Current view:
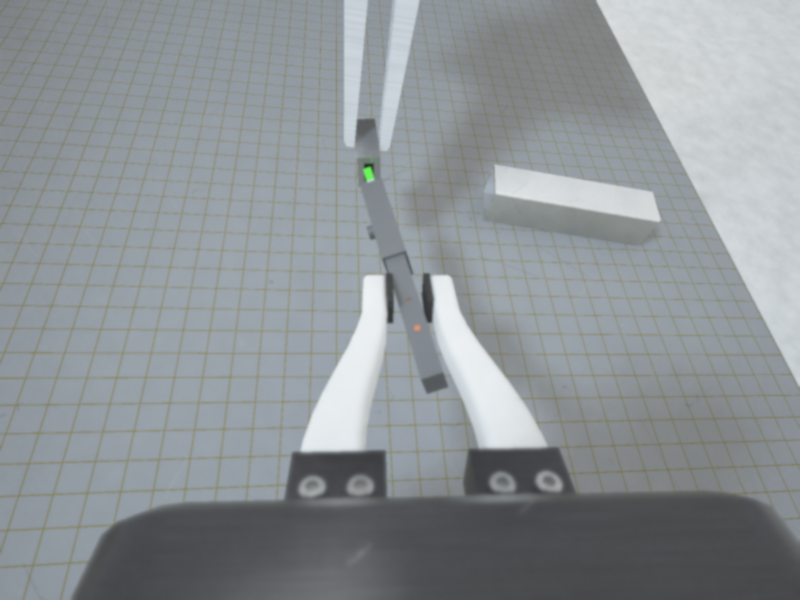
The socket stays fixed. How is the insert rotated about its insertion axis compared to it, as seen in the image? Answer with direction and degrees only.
counterclockwise 15 degrees

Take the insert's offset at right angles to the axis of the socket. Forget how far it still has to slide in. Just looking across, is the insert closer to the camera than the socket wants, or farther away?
closer

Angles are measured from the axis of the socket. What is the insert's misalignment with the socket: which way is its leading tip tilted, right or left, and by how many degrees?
Left, 7 degrees

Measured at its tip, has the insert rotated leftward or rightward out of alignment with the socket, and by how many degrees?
Leftward, 7°

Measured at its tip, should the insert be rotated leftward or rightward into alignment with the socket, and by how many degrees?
Rightward, 7°

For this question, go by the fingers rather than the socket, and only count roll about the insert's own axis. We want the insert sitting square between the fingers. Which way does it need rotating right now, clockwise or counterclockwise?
It needs rotating clockwise, by 15°.

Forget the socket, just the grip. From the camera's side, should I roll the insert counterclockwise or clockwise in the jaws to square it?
clockwise

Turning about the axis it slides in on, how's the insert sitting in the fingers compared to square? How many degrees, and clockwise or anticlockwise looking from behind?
15 degrees anticlockwise
